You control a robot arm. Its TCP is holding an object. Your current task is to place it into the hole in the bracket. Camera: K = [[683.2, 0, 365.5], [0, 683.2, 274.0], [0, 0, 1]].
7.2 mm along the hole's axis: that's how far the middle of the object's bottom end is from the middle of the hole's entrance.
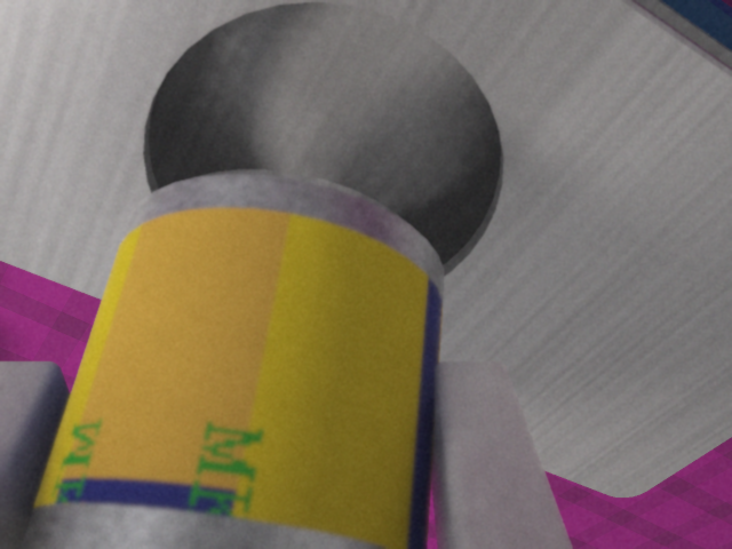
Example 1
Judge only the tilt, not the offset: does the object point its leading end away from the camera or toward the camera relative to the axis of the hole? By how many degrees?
toward, 22°
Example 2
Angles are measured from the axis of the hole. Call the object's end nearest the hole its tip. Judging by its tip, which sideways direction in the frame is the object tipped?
Right
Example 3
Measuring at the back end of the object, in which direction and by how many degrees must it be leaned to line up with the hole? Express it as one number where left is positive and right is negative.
-2°
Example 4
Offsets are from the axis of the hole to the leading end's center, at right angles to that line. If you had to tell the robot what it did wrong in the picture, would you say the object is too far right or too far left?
I'd say it's too far left.
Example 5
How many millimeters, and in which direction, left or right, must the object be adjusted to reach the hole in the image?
2 mm, right
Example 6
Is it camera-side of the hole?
No.
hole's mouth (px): (324, 182)
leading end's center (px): (290, 252)
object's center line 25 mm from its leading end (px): (241, 506)
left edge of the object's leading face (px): (154, 228)
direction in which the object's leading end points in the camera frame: [0.11, -0.88, 0.47]
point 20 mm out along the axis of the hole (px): (308, 313)
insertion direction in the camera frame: [0.02, -0.65, 0.76]
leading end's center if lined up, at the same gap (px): (319, 222)
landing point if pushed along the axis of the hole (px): (297, 211)
